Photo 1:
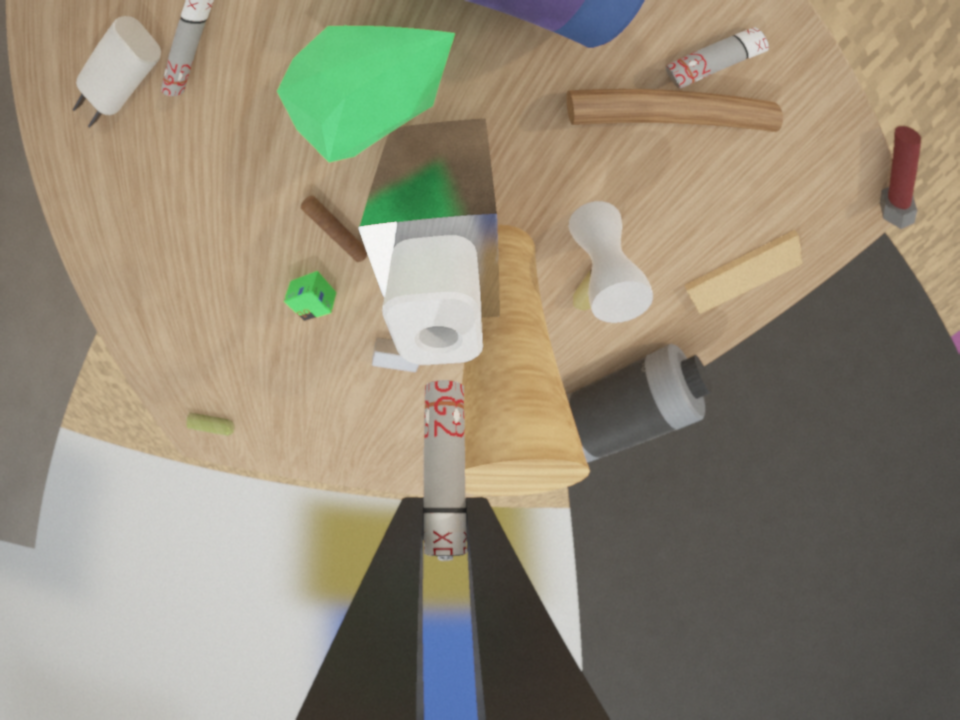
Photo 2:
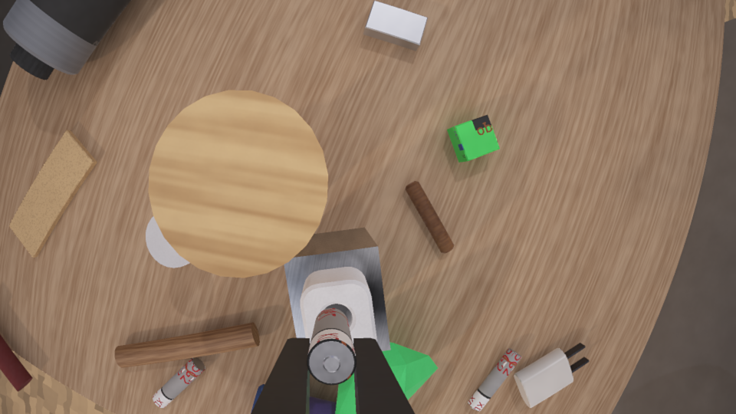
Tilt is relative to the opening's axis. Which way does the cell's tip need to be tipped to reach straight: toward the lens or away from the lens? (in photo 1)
Away from the lens, by 9.2°.
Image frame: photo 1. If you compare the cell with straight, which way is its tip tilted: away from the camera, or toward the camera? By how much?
Toward the camera, 9.2 degrees
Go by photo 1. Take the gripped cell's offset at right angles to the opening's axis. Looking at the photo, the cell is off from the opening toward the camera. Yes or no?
No
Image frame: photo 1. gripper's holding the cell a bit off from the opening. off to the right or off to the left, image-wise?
to the right
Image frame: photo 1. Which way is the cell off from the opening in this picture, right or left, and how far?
Right, 2 mm
